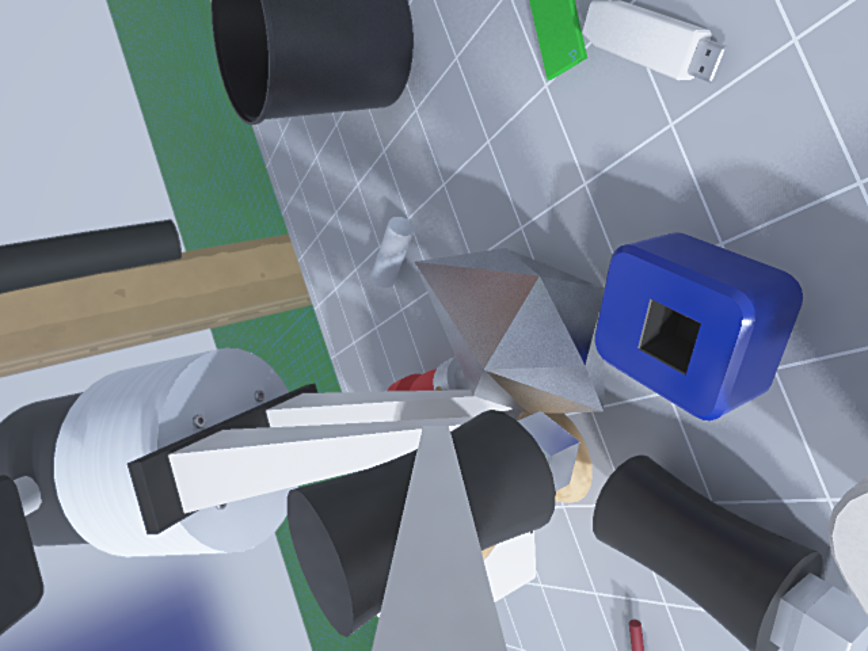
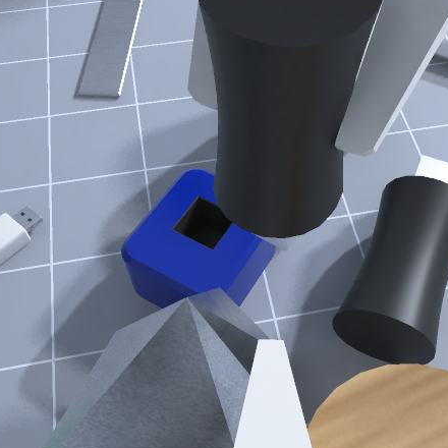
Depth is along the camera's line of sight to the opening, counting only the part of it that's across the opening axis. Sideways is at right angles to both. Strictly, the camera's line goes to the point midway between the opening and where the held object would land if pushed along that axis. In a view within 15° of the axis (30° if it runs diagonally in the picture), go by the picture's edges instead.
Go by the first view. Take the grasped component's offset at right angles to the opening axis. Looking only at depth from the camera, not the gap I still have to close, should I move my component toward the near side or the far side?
Toward the near side.
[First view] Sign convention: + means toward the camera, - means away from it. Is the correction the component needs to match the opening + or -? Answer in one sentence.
The correction is +.
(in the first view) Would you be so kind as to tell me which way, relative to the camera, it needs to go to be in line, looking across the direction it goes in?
Toward the camera
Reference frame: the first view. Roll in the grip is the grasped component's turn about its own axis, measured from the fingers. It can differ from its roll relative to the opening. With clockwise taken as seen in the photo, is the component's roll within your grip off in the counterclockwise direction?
No
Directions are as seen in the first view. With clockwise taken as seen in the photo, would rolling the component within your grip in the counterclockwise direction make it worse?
No
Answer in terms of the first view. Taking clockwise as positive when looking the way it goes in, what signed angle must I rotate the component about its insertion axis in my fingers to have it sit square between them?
-7.0°
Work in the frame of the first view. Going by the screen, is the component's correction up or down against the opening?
The correction is up on the screen.
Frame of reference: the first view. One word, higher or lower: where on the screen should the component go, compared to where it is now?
higher
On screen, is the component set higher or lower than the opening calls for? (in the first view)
lower
